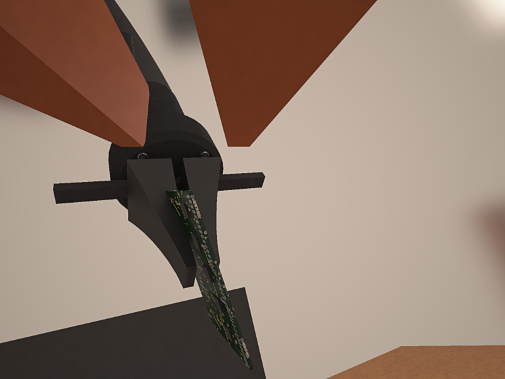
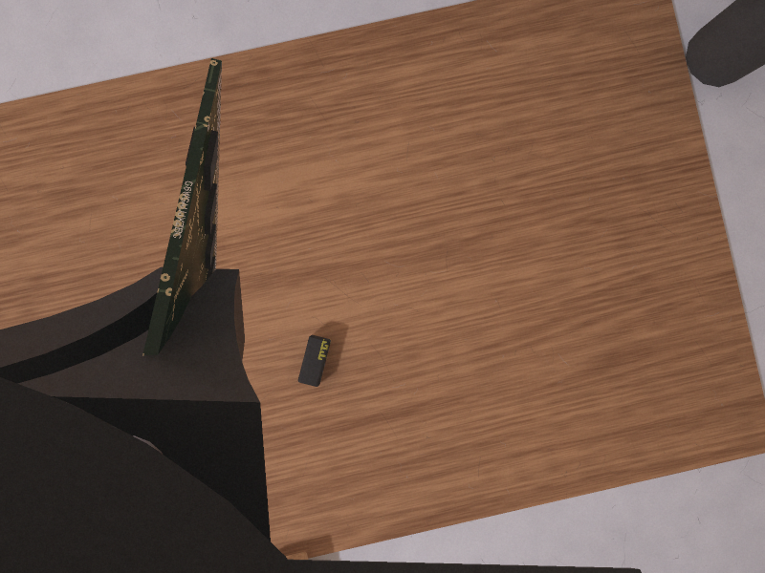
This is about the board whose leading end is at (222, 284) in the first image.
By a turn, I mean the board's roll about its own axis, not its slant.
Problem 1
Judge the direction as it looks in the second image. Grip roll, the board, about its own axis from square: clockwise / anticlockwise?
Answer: clockwise
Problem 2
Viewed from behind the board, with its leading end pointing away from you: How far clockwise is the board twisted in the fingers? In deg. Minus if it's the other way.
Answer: 15.1
